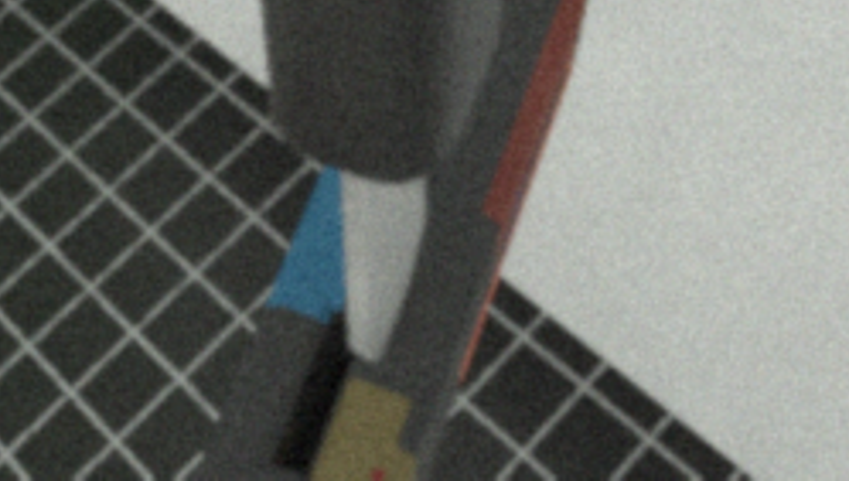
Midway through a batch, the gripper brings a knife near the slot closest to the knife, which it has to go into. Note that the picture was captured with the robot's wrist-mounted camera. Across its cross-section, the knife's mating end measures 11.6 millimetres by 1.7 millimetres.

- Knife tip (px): (388, 322)
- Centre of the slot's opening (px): (320, 388)
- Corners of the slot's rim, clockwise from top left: (332, 305), (368, 319), (306, 475), (269, 460)
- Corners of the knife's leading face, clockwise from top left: (398, 282), (408, 286), (377, 363), (367, 359)
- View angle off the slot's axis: 16°
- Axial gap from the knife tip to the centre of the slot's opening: 1 mm
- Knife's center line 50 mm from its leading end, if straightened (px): (405, 68)
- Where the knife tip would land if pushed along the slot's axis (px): (387, 325)
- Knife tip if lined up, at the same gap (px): (319, 385)
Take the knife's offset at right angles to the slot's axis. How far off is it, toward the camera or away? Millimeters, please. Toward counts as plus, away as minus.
-5 mm
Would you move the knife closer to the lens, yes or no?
Yes
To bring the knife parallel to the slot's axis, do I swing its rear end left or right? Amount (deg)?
Right, 1°
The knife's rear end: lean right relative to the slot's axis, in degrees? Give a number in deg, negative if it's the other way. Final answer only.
-1
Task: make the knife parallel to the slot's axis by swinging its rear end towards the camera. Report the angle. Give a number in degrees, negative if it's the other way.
4
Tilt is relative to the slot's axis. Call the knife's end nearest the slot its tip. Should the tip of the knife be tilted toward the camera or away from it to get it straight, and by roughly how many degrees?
Away from the camera, 4°
